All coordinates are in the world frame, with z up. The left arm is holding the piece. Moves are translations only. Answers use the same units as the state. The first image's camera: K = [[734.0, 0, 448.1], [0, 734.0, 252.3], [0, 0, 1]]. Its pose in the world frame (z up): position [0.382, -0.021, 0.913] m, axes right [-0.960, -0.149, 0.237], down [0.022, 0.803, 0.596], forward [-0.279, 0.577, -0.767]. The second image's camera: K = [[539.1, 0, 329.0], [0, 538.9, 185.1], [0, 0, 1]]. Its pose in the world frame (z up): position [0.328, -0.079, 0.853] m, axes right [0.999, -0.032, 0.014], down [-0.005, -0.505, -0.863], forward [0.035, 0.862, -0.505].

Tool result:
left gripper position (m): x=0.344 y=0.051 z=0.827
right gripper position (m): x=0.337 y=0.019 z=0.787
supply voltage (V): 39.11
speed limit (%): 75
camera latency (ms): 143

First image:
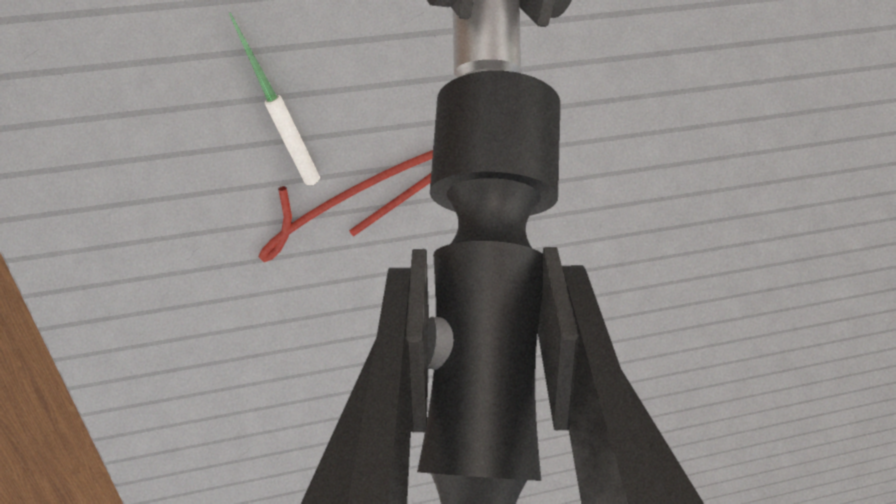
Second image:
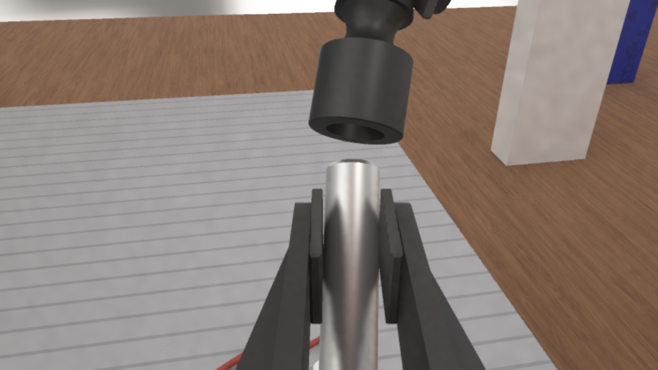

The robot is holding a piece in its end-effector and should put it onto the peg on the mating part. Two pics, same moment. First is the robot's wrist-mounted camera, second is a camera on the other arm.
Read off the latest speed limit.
75%
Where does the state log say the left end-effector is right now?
x=0.344 y=0.051 z=0.827
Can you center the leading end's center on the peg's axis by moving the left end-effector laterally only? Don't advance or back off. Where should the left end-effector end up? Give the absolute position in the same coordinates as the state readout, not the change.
x=0.344 y=0.055 z=0.823
